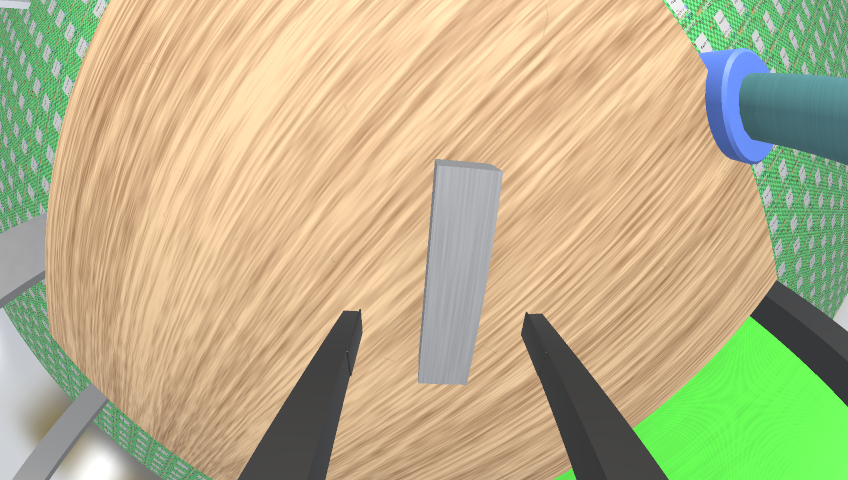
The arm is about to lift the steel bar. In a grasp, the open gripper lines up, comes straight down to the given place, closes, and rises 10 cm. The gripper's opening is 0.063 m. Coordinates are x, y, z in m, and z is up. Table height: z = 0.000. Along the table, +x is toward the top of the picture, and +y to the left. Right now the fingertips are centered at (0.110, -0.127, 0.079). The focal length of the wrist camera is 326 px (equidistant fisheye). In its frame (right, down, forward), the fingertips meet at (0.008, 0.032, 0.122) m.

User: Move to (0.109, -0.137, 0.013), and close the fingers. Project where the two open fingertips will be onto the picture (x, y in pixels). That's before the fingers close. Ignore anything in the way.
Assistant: (399, 256) and (509, 259)

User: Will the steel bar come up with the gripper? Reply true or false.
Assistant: true
